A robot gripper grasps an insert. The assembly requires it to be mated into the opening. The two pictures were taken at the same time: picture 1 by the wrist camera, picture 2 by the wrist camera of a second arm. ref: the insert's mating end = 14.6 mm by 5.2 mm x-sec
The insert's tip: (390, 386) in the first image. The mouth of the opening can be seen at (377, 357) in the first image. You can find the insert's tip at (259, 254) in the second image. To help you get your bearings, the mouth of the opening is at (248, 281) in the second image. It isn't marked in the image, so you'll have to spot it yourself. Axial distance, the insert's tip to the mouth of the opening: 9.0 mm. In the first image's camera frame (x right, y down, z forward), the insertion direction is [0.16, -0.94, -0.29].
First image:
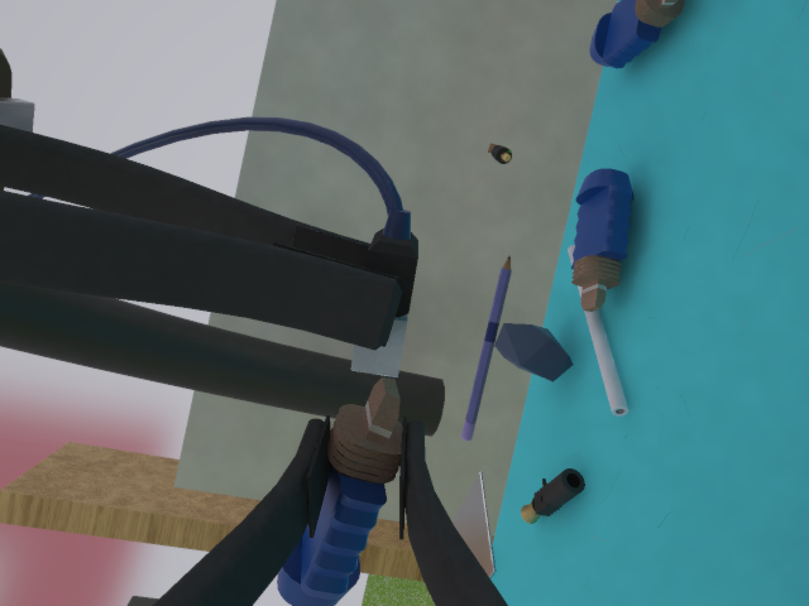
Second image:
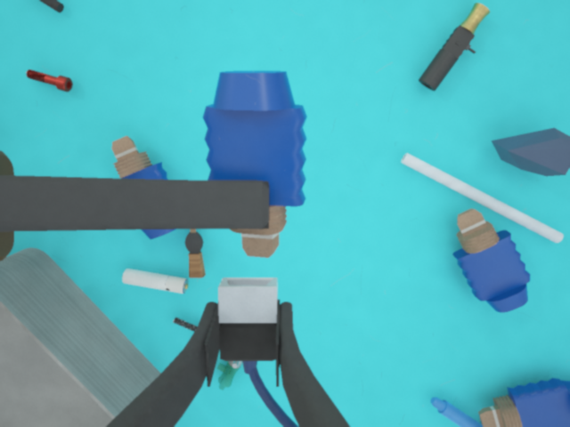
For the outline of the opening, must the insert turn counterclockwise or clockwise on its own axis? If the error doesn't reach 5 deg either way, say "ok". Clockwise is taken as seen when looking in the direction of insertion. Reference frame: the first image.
counterclockwise

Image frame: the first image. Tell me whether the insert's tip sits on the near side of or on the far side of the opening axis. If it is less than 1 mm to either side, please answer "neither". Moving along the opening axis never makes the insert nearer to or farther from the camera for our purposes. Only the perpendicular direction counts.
far side

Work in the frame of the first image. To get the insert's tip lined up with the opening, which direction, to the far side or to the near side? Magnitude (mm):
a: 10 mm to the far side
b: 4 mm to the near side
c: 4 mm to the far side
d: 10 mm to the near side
b

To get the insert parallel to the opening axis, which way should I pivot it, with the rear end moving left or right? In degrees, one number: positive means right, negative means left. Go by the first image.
12

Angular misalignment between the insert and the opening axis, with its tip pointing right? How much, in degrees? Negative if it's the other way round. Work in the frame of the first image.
12

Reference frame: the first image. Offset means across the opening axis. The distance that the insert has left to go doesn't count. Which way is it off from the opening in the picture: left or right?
Right

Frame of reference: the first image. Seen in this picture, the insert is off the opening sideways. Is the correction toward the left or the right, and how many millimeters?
Toward the left, 4 mm
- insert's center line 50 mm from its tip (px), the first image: (326, 538)
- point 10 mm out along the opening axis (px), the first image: (371, 393)
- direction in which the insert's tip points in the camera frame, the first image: [0.37, -0.89, -0.28]
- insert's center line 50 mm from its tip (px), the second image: (255, 120)
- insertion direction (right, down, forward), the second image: [0.00, 0.99, 0.16]
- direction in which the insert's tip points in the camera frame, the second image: [0.00, 0.93, 0.37]
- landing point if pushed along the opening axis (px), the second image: (259, 277)
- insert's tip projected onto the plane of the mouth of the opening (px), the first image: (396, 354)
